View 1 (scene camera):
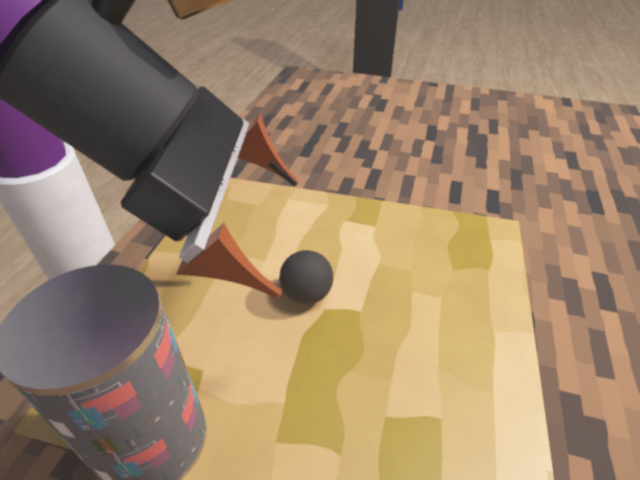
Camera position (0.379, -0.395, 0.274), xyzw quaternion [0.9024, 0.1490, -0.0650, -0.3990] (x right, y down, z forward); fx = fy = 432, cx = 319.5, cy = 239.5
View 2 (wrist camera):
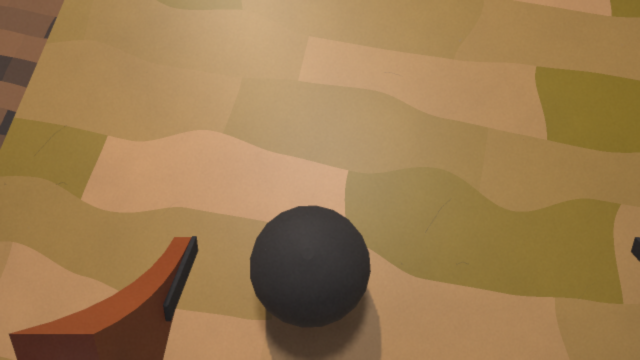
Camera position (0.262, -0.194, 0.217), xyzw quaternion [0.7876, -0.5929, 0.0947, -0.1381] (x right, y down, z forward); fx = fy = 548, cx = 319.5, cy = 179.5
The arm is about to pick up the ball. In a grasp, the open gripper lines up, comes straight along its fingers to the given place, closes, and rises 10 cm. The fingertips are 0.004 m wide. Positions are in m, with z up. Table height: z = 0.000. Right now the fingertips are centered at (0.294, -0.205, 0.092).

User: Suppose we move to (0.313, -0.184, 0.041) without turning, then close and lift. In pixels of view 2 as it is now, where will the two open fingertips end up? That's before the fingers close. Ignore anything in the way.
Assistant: (191, 206) and (491, 206)

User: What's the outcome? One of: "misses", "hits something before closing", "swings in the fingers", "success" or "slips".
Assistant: misses

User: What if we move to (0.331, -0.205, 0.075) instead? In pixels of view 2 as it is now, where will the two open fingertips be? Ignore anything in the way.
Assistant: (257, 133) and (612, 132)

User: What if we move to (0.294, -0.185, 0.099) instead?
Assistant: (107, 212) and (556, 212)
